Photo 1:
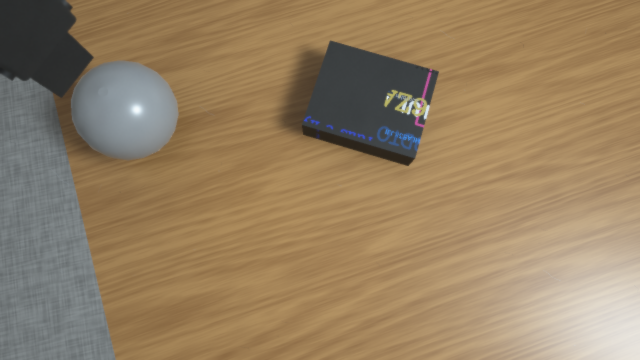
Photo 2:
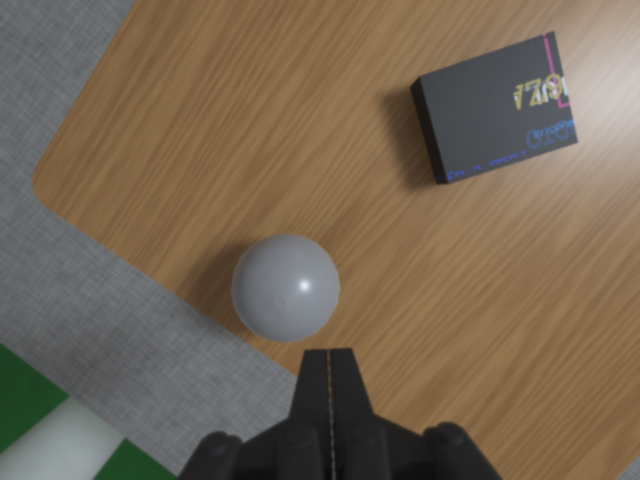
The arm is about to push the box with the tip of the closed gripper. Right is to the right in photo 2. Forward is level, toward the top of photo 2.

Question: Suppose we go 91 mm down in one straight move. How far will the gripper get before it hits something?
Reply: About 64 mm
